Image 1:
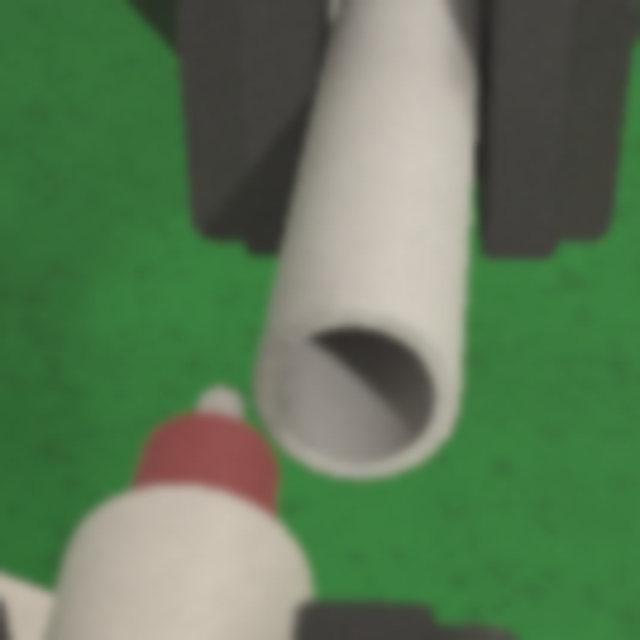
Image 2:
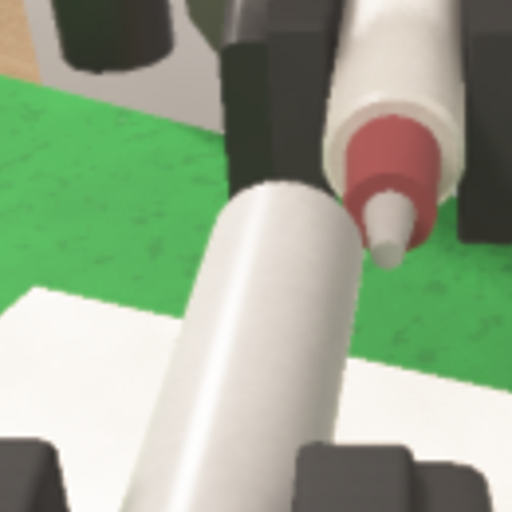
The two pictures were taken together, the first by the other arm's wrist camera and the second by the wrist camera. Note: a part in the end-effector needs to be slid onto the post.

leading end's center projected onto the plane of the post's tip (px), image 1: [354, 400]
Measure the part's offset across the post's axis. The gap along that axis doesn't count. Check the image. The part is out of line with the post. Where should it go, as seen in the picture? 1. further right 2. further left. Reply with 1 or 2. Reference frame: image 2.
1
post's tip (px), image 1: [221, 406]
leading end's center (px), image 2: [288, 249]
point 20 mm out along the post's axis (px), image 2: [375, 427]
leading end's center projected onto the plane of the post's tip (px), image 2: [288, 246]
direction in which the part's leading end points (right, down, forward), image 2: [0.11, -0.65, 0.75]
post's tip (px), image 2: [387, 255]
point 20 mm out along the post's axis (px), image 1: [254, 229]
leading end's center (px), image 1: [355, 396]
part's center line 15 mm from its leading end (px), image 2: [258, 369]
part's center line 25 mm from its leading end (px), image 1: [385, 179]
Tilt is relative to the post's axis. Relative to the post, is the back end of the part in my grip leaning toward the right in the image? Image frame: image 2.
No
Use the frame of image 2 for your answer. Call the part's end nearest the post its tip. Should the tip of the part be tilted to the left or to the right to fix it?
The tip should be tilted to the left.
